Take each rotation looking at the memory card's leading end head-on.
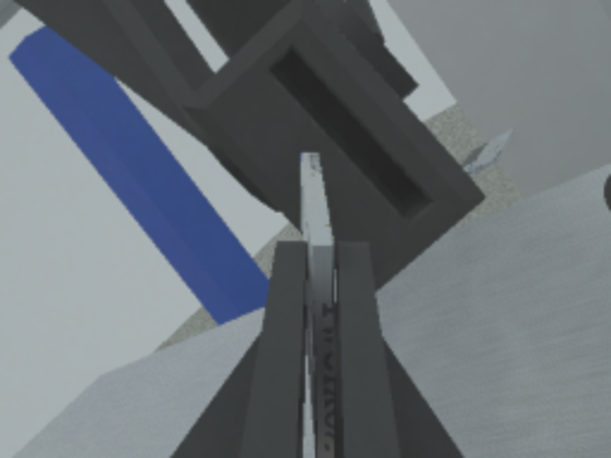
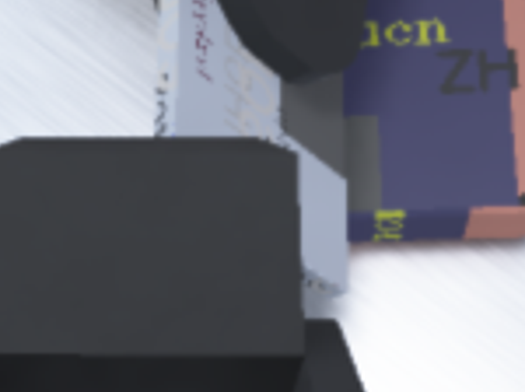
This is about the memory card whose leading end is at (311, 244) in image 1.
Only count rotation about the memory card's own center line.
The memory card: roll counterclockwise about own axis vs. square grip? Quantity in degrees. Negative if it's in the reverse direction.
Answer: -2
